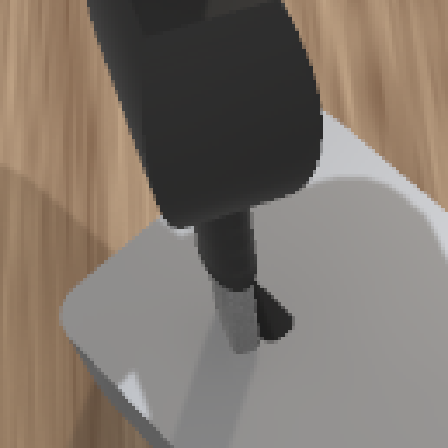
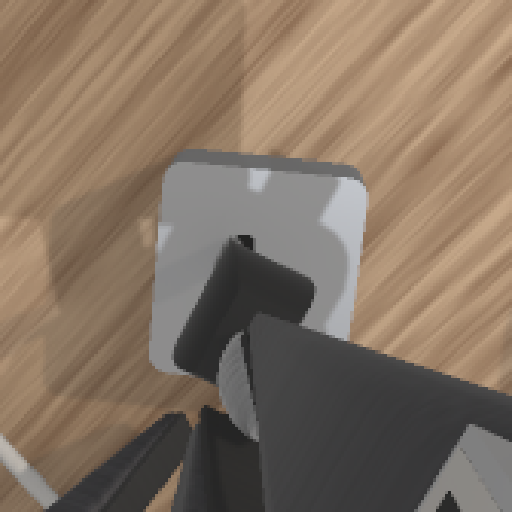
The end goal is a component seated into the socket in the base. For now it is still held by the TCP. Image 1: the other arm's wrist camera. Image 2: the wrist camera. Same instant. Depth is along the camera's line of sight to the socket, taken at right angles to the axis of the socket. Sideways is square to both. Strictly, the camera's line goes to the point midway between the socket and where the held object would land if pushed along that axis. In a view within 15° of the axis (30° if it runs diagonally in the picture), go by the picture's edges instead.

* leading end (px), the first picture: [237, 325]
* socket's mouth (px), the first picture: [259, 310]
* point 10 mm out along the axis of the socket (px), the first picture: [244, 264]
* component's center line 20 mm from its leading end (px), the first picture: [221, 215]
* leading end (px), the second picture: [227, 254]
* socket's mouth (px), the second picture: [242, 255]
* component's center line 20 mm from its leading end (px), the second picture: [233, 282]
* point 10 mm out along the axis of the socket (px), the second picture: [240, 268]
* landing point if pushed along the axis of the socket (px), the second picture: [227, 253]
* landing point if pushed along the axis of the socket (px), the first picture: [238, 327]
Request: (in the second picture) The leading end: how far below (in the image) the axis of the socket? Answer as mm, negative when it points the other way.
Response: -0.3
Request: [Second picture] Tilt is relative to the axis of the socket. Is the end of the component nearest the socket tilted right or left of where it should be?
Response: left
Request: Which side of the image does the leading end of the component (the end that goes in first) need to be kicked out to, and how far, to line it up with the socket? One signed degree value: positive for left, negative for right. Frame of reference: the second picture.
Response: -7°
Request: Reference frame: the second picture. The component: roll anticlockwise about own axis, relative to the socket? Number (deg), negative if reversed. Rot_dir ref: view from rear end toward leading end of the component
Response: -22
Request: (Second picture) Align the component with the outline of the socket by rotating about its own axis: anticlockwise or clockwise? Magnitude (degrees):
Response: 22° anticlockwise
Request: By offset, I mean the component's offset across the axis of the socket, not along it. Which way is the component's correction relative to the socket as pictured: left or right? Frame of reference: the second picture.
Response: Right
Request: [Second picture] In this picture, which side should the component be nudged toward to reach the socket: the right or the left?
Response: It should be nudged toward the right.
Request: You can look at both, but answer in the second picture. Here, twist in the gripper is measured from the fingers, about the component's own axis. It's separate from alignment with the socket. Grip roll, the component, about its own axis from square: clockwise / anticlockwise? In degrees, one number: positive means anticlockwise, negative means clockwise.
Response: 0
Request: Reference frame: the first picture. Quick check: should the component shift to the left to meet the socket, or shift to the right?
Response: It should shift to the right.
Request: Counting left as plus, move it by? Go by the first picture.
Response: -2.8 mm
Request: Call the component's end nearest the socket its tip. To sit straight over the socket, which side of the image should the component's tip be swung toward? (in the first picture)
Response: Right
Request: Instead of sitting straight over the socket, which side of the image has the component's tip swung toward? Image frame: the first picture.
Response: Left
